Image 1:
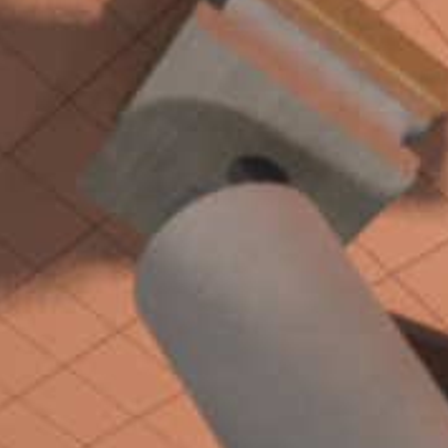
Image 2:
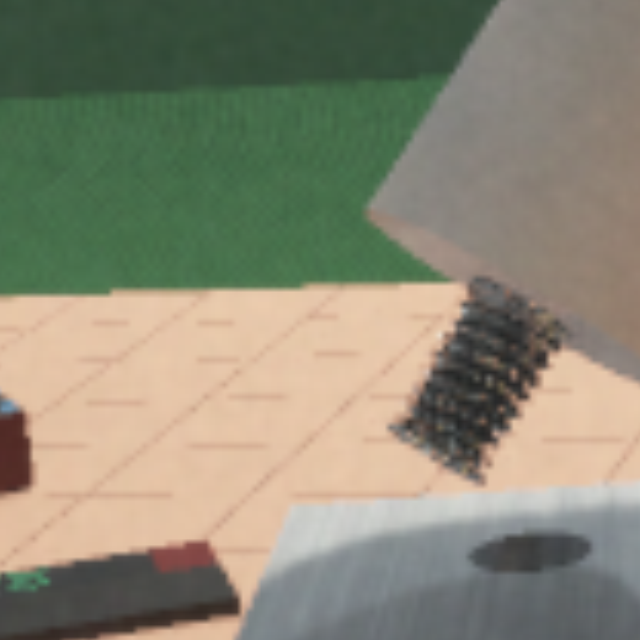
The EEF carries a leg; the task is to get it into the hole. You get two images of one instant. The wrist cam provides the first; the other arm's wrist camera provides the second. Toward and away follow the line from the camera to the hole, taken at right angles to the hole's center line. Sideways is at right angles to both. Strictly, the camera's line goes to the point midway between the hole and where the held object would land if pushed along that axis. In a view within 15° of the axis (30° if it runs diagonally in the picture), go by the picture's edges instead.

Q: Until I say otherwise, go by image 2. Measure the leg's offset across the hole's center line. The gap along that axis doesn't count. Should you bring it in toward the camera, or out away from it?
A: Out away from it
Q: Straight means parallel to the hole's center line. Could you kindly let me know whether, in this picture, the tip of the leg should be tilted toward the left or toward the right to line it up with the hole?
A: The tip should be tilted toward the right.
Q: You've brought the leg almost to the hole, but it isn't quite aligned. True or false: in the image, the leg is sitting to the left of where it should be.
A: True
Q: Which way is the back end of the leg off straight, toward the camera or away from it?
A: Away from the camera, by 19°.
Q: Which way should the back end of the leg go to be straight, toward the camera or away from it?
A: Toward the camera, by 19°.
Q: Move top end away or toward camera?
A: toward
